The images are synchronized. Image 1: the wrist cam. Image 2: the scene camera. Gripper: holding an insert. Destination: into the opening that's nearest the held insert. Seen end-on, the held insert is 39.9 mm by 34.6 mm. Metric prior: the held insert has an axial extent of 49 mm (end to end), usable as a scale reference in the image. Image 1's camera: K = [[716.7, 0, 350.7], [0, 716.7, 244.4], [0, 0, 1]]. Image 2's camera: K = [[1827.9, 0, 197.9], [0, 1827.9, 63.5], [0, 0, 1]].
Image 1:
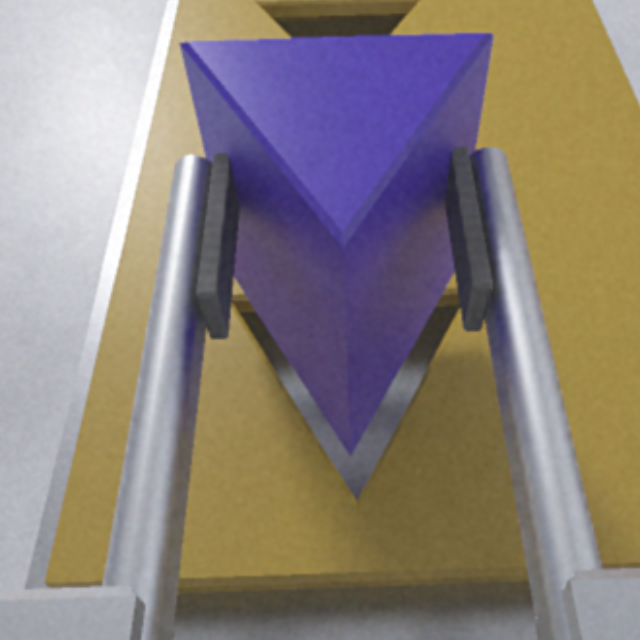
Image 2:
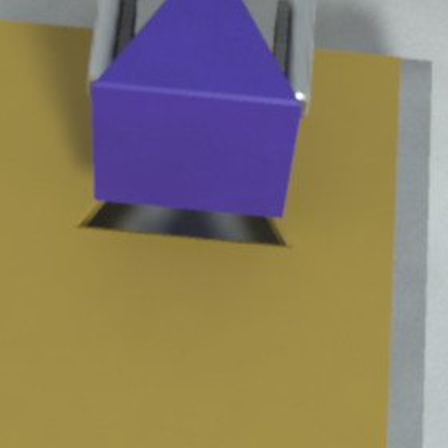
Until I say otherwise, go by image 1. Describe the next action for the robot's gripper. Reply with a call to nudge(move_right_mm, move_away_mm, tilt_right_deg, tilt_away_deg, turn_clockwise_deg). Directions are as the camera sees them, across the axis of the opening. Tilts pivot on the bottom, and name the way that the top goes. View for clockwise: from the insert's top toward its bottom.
nudge(0.7, 0.1, 0, 0, 0)
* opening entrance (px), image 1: (351, 353)
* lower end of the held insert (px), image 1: (346, 328)
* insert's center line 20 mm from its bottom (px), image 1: (344, 252)
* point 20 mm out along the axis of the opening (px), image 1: (350, 286)
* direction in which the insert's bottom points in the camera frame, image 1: [0.01, 0.64, 0.77]
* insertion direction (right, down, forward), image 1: [0.01, 0.64, 0.77]
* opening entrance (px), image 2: (188, 180)
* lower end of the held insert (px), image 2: (192, 162)
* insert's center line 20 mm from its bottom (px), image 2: (196, 117)
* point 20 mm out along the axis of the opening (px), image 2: (191, 136)
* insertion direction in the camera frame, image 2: [-0.03, 0.51, 0.86]
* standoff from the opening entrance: 8.4 mm
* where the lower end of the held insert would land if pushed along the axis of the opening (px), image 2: (191, 180)
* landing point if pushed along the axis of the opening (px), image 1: (347, 354)
